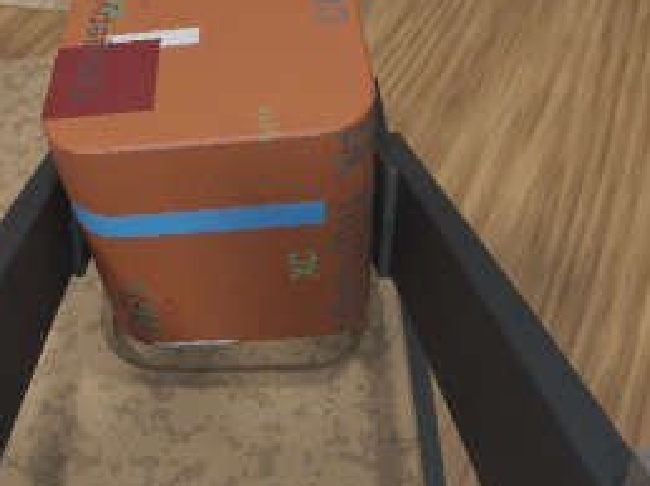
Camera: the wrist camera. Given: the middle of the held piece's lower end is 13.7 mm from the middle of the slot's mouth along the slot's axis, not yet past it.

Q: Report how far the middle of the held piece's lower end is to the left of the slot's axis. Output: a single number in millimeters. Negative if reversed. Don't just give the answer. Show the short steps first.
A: Leading end at (241, 240), slot at (233, 258)
Gap along the axis ≈ 13.7 mm
Pushed straight in, it lands at (241, 288)
Its miss has a component of 7.2 px right
Scale that way ≈ 5.72 px/mm
Offset = 7.2 / 5.72 = 1.3 mm
Final answer: -1.3

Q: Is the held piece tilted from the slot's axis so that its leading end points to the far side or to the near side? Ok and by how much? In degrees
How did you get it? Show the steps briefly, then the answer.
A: If it were straight, the held piece would be seen about 37° from end-on
It's seen about 39° from end-on
Its tail end leans 39 - 37 = 2° to the far side, so its leading end points to the near side
Final answer: near side, 2°

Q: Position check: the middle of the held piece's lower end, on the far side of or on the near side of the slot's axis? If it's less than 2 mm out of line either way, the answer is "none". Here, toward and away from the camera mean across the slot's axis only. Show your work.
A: Leading end at (241, 240), slot at (233, 258)
Gap along the axis ≈ 13.7 mm
Pushed straight in, it lands at (241, 288)
Its miss has a component of 29.4 px to the near side
Scale that way ≈ 4.67 px/mm
Offset = 29.4 / 4.67 = 6.3 mm
Final answer: near side

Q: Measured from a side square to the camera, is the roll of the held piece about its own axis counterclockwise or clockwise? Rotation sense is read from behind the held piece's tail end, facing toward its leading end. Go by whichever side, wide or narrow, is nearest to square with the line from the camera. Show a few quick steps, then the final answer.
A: Across its leading end, its midline runs from (125, 248) to (359, 230)
Square to the camera, that would run from (125, 258) to (356, 220)
So it's rolled about 7° clockwise
Final answer: clockwise

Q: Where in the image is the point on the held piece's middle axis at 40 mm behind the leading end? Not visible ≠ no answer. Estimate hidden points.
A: (207, 40)

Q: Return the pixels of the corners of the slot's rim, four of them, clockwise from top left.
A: (127, 172), (339, 171), (361, 358), (107, 360)

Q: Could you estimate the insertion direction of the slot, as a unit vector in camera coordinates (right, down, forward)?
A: [0.01, 0.70, 0.72]

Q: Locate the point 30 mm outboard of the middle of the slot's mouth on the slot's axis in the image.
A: (232, 140)

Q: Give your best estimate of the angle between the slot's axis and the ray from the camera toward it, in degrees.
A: 36°

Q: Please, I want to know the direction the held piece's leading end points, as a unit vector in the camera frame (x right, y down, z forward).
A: [0.12, 0.71, 0.69]
